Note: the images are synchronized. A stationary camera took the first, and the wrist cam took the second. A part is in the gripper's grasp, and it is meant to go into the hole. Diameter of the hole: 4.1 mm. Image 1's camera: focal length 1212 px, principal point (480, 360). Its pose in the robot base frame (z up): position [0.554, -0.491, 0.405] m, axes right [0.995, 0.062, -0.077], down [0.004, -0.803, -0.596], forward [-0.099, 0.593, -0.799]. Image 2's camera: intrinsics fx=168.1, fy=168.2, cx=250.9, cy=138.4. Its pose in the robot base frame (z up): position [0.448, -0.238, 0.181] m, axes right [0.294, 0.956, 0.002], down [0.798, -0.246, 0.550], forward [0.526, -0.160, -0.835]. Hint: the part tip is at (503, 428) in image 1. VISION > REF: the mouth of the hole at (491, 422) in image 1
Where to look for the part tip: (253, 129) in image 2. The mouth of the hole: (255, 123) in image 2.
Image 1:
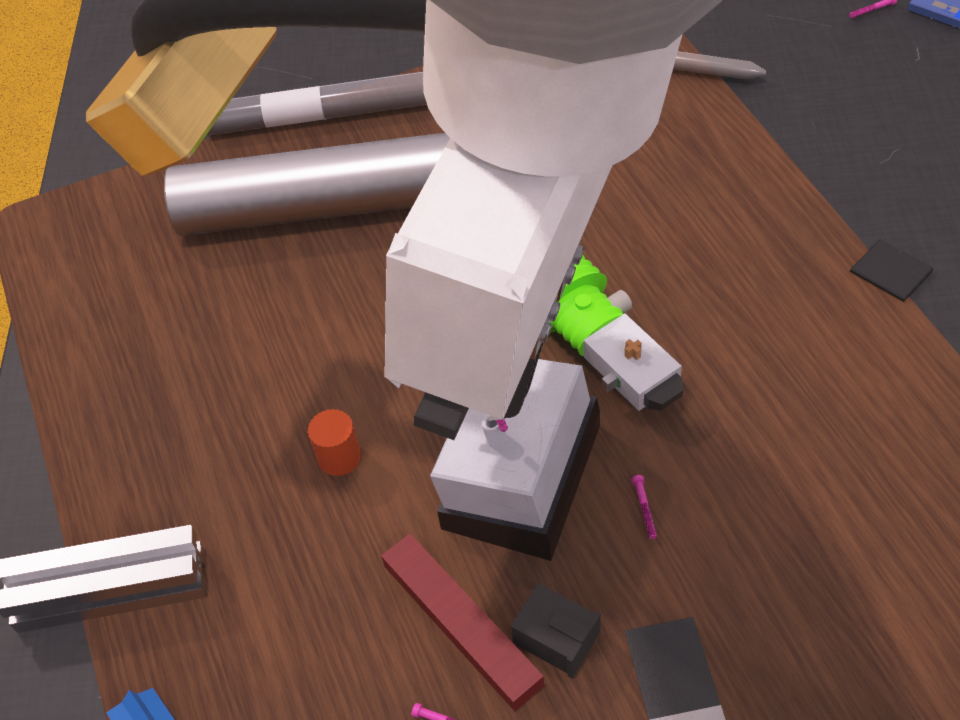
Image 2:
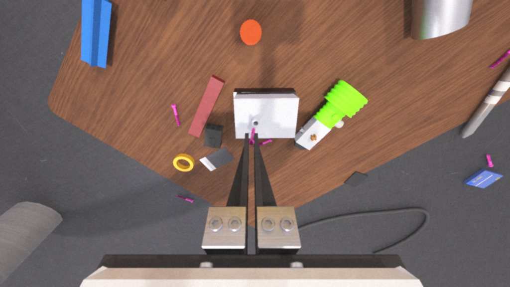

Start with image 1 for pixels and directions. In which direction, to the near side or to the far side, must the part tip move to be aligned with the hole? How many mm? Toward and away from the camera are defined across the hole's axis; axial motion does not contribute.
Far side, 5 mm
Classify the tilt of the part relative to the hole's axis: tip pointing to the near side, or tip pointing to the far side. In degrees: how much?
Far side, 4 degrees
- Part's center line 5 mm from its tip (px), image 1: (500, 421)
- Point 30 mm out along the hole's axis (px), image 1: (473, 370)
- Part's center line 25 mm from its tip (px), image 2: (251, 141)
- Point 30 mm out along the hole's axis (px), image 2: (256, 137)
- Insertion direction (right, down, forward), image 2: [0.00, -0.42, 0.91]
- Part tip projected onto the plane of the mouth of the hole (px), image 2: (253, 129)
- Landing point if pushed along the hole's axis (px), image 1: (504, 429)
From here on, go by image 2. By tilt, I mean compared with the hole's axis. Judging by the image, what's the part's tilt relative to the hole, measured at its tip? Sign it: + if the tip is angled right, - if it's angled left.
5°
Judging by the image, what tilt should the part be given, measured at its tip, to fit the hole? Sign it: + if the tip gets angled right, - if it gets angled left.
-5°
